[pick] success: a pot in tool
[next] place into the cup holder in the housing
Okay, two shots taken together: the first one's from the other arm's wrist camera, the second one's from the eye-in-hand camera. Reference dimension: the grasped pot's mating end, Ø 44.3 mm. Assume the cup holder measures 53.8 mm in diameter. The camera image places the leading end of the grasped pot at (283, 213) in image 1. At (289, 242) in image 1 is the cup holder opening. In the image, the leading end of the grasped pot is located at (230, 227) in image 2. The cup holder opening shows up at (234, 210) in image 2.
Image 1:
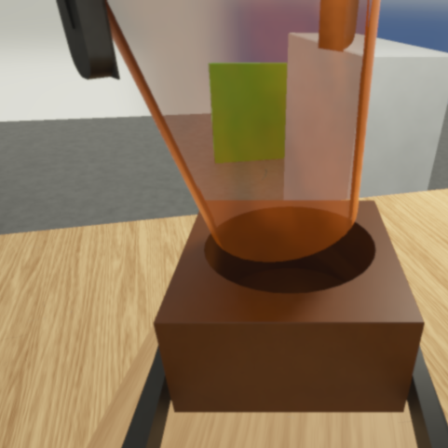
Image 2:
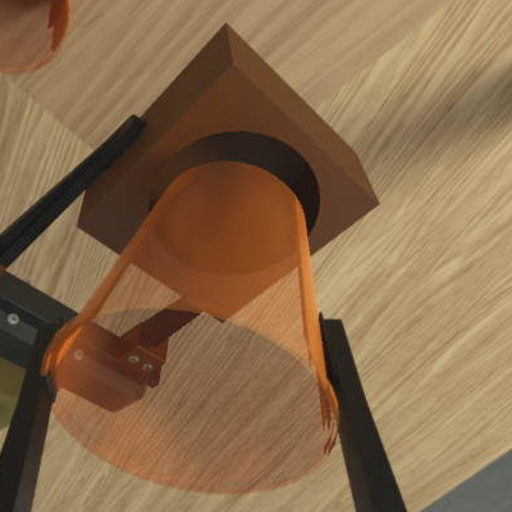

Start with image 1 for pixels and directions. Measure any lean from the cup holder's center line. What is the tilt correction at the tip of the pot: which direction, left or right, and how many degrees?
Left, 8°
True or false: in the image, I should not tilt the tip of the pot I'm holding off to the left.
False
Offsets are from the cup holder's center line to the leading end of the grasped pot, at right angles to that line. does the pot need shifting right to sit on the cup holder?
yes
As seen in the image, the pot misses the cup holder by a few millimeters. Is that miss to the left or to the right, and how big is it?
To the left, 2 mm
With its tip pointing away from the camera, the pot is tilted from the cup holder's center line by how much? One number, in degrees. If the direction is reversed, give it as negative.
+8
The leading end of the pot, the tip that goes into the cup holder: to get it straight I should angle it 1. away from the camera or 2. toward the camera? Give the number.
2
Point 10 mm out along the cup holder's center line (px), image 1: (289, 213)
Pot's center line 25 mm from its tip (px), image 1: (268, 134)
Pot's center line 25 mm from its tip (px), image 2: (217, 281)
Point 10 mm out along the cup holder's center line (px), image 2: (236, 229)
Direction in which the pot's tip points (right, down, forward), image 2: [0.19, -0.65, 0.74]
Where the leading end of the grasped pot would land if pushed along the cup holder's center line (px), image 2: (228, 207)
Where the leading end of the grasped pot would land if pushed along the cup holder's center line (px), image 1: (283, 243)
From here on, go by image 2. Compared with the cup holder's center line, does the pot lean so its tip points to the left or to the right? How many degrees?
12 degrees right
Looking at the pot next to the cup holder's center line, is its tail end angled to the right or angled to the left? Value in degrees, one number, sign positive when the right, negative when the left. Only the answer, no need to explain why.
-12
